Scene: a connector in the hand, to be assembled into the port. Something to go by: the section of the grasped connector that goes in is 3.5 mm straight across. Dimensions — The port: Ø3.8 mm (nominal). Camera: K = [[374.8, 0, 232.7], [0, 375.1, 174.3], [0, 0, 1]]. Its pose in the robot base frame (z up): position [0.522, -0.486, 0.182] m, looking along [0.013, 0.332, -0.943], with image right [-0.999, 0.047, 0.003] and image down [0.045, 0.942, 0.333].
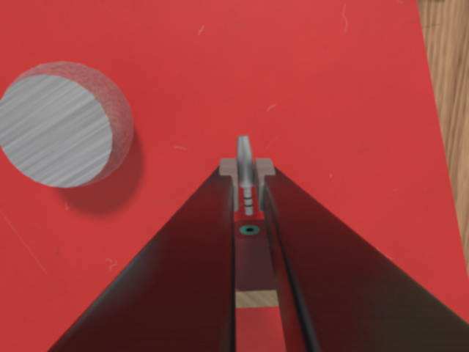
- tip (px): (249, 214)
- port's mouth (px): (249, 229)
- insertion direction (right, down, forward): [0.05, 0.94, 0.33]
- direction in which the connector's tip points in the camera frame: [0.09, 0.94, 0.33]
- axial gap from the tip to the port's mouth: 9.0 mm
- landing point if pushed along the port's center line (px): (250, 232)
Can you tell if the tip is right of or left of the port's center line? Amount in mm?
right, 0.1 mm
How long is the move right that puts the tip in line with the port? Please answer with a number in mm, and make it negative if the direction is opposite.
-0.1
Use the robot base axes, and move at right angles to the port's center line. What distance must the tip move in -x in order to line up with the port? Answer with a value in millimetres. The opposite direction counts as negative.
0.0
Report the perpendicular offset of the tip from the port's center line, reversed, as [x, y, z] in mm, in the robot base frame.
[0.0, 0.0, -2.7]
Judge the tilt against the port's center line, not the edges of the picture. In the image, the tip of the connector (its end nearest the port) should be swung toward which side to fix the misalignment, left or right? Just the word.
left
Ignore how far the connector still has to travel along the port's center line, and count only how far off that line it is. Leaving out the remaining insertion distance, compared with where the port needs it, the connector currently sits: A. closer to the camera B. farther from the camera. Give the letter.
A
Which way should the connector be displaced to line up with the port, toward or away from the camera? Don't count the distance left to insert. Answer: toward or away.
away
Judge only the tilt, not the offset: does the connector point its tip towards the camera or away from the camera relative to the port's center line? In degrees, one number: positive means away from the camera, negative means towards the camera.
0
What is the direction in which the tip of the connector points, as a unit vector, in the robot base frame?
[-0.04, 1.00, 0.00]
